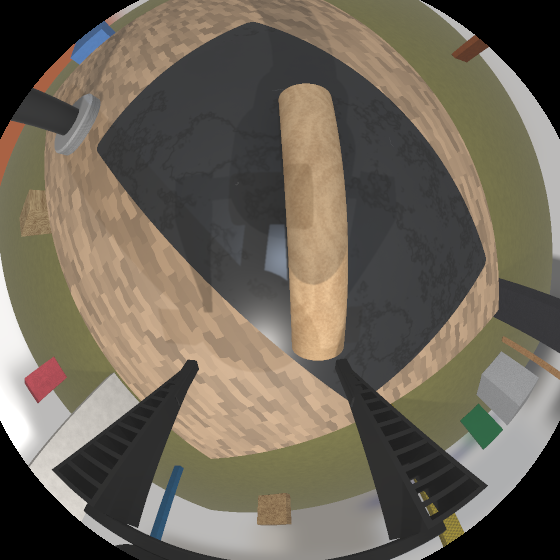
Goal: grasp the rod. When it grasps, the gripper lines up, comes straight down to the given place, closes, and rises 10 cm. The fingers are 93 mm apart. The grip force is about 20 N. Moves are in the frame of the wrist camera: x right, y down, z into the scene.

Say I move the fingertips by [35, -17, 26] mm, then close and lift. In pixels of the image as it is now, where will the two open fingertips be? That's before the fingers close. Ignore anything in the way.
[252, 334] and [368, 328]

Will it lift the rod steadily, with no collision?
Yes.
